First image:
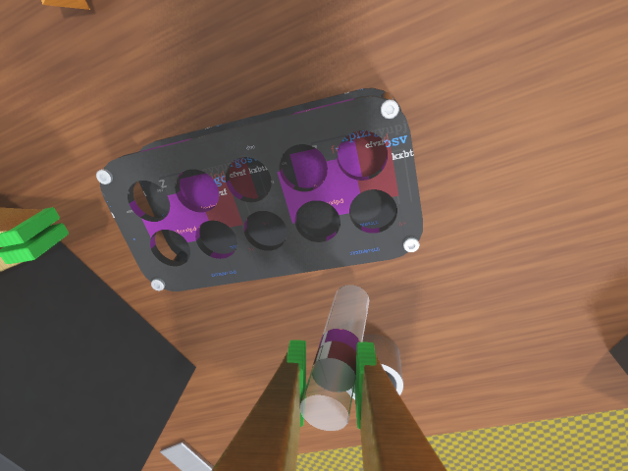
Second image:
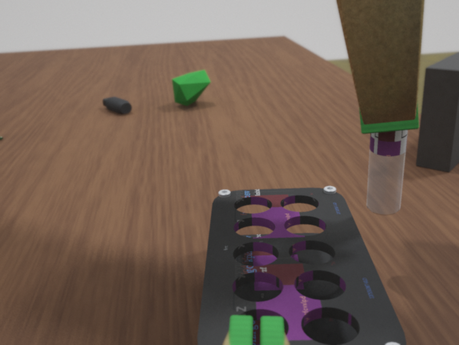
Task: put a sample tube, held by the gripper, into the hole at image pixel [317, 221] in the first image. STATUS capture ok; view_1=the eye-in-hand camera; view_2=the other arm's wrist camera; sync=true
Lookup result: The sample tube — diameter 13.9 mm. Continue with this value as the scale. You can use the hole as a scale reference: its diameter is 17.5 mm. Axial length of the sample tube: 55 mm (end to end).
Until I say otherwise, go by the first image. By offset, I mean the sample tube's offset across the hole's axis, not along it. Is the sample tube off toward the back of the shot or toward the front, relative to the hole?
Toward the back

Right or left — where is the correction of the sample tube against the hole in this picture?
Left

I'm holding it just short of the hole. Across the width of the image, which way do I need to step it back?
To the left.

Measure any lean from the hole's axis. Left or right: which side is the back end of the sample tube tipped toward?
Left

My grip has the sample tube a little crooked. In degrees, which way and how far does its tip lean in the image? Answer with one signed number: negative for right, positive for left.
-6°

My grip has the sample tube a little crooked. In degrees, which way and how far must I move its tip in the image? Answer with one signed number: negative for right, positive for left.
6°
